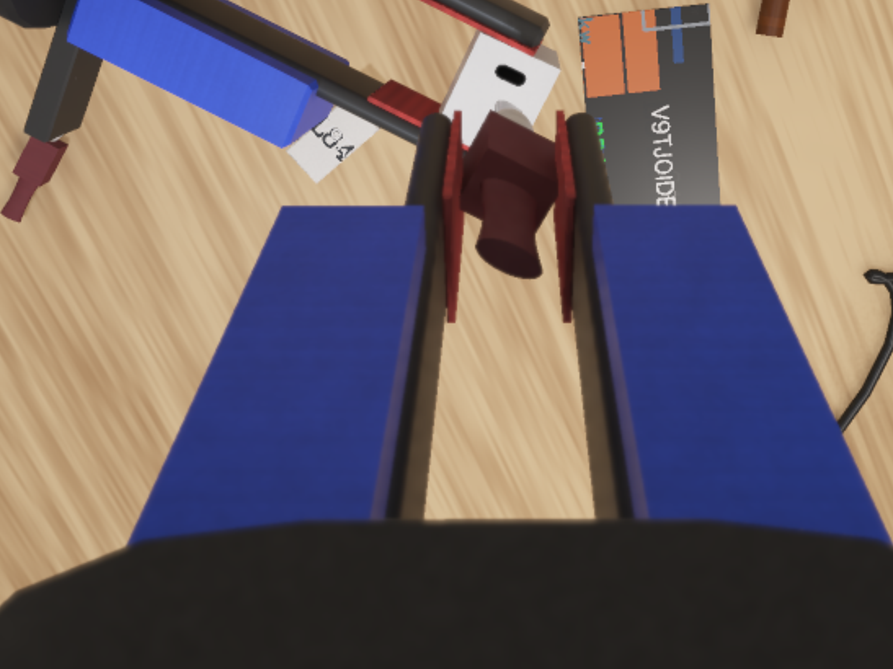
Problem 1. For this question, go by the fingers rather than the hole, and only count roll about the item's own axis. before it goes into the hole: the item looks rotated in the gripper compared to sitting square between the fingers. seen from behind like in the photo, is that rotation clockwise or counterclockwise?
clockwise
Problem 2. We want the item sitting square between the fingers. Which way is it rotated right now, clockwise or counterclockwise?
Right now it's rotated clockwise, by 28.3°.
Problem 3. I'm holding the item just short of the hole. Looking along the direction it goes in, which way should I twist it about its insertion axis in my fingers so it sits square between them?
Counterclockwise
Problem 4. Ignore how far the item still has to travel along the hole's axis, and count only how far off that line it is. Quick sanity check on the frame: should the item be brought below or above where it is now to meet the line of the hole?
Above
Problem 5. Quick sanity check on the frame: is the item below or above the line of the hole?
Below
